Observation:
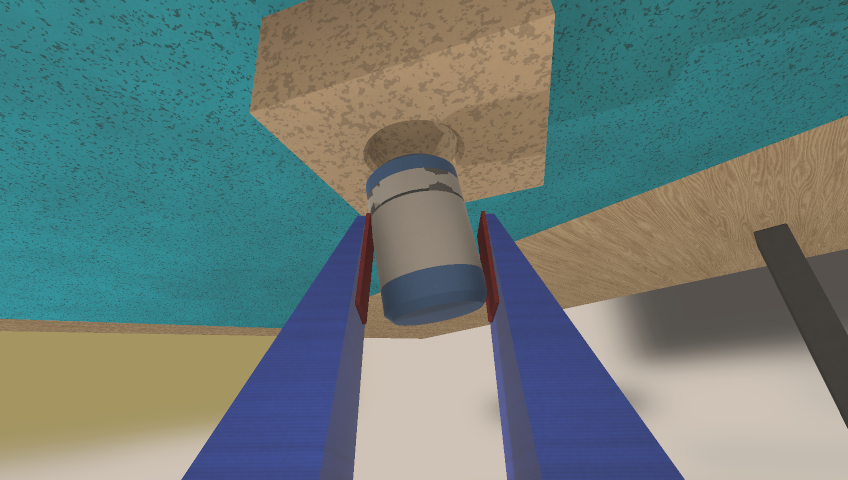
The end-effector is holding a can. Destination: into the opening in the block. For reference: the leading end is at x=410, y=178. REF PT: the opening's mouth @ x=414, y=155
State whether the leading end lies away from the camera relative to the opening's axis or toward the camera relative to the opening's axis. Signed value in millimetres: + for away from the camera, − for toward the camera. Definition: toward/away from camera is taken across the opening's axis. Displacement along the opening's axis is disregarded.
-3
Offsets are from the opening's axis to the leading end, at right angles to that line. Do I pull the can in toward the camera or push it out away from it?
Push it out away from the camera, 3 mm.
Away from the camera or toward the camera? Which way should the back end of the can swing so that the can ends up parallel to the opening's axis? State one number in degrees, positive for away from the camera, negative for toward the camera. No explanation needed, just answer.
+0.5
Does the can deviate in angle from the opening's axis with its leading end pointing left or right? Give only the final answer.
left
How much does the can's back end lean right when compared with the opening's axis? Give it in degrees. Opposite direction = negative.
+5.6
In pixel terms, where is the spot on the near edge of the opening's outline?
x=411, y=124
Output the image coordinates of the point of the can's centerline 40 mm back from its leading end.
x=437, y=309
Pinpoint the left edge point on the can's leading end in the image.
x=372, y=184
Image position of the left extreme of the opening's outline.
x=369, y=159
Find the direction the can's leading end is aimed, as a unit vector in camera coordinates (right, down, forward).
[-0.19, -0.90, 0.38]
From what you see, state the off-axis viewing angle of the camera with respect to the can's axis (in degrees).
57.0°
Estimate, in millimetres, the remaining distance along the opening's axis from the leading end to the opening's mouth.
10 mm
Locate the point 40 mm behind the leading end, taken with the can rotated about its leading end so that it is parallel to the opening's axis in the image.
x=422, y=312
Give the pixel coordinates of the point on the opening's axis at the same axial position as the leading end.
x=417, y=182
